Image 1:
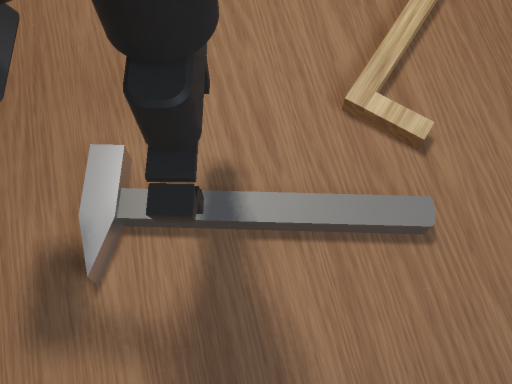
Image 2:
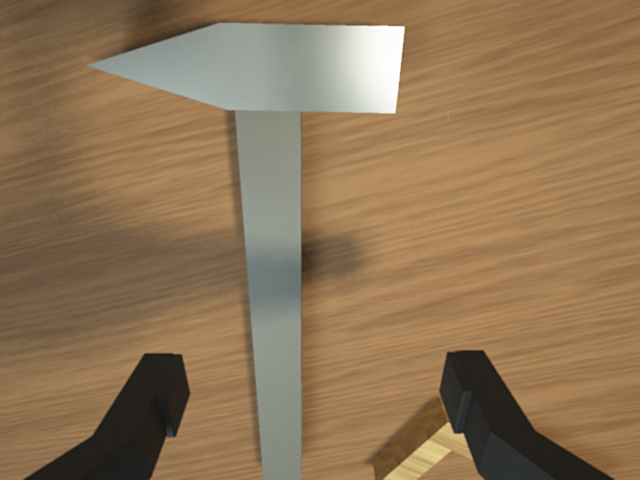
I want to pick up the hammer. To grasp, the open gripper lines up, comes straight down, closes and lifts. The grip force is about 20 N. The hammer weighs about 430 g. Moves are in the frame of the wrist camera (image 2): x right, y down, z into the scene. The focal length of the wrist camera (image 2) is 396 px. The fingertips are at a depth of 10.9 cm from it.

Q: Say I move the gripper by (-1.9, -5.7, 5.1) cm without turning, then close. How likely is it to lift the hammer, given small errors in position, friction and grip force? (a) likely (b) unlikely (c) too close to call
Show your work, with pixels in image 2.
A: Open fingertips: (182, 188) and (356, 188)
Their height above the table: 0.8 cm
Way in: clear.
The fingers overlap it by 1.0 cm from their tips.
Width at the pads: 2.2 cm
Once gripped, the pads press on it head-on.
Weight: about 430 g
Center of mass: (278, 114), 2.9 cm horizontally from the middle of where it's gripped
The pads can hold that.
Answer: a

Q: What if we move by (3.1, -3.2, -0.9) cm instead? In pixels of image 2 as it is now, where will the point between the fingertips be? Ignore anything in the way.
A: (436, 255)

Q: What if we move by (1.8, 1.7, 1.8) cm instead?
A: (372, 404)

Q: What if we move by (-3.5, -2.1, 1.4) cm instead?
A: (202, 289)

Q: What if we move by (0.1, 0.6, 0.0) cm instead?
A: (319, 392)
